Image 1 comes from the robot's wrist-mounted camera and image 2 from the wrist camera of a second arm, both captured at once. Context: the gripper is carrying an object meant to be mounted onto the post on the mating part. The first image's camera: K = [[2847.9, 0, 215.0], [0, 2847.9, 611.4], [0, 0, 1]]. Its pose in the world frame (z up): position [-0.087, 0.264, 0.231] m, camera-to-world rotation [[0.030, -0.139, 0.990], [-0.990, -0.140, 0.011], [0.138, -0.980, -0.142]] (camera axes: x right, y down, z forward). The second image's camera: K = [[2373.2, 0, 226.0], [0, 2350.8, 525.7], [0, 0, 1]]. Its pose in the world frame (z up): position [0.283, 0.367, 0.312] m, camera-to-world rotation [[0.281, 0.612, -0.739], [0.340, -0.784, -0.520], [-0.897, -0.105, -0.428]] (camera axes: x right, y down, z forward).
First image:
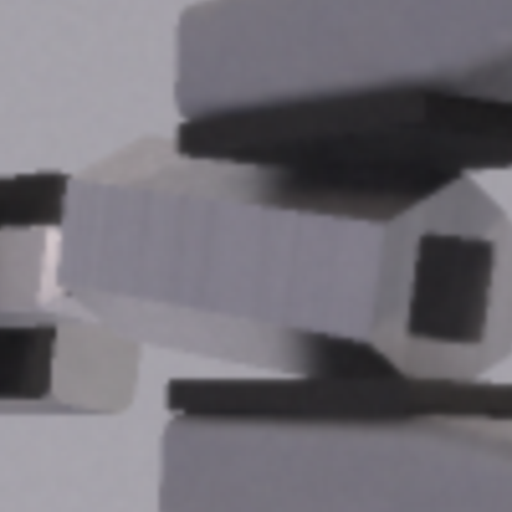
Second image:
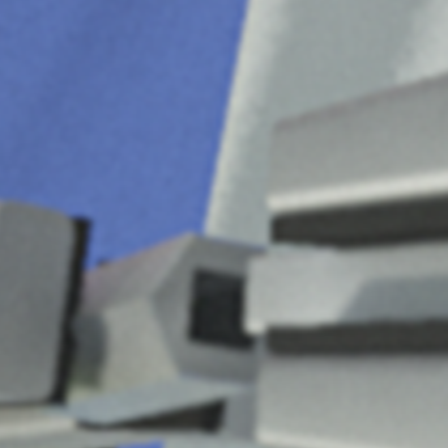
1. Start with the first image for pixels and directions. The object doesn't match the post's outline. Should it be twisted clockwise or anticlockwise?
clockwise

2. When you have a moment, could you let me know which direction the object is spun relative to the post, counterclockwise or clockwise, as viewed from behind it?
Counterclockwise

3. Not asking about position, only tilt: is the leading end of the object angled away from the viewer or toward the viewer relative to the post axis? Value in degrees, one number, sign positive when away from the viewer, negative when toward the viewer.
-4

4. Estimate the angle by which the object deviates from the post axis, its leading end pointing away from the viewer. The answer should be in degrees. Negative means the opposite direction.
-4

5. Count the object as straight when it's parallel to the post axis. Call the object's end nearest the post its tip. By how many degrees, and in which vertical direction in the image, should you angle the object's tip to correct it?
8° down

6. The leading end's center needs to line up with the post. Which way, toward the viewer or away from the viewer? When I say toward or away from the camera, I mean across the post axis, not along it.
toward

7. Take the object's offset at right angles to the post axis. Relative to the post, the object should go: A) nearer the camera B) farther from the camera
A

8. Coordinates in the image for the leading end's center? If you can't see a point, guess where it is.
(129, 237)

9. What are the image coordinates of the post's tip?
(88, 273)

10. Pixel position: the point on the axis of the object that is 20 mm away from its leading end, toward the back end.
(309, 266)

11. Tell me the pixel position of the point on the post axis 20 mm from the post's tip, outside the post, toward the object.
(247, 263)

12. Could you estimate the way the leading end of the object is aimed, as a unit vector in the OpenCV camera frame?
[-0.62, -0.20, 0.76]

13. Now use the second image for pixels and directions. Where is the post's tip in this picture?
(271, 297)

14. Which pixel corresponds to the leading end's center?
(224, 310)

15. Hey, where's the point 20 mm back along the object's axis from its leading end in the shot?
(131, 338)

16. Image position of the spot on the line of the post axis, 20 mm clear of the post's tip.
(150, 303)

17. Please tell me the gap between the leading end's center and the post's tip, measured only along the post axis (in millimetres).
3

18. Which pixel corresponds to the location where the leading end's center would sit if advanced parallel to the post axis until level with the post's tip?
(242, 309)

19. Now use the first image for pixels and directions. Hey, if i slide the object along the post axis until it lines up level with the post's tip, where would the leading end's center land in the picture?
(108, 238)

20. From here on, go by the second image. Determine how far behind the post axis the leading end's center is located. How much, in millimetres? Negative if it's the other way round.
-3
